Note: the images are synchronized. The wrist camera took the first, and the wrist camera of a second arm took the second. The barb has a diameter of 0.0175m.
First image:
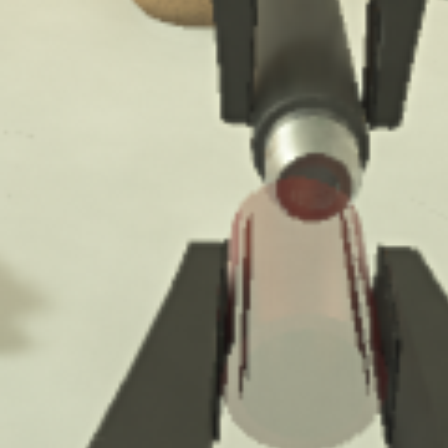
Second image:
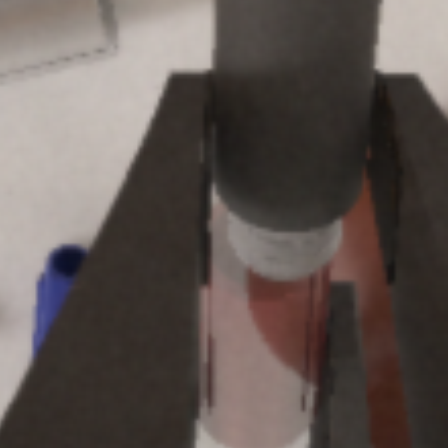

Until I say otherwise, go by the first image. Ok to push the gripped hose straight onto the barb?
Not yet. Move the gripped hose 4 mm right and 6 mm toward the camera. Then slide it straight on.
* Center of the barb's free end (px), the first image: (314, 188)
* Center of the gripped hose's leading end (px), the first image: (296, 236)
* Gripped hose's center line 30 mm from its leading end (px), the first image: (302, 345)
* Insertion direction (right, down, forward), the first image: [-0.04, -0.30, 0.95]
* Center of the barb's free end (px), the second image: (284, 245)
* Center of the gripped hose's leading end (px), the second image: (262, 242)
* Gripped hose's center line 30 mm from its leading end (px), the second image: (257, 362)
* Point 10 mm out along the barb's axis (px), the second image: (281, 288)
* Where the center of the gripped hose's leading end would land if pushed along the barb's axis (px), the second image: (263, 215)
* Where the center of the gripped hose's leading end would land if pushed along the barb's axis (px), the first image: (295, 217)
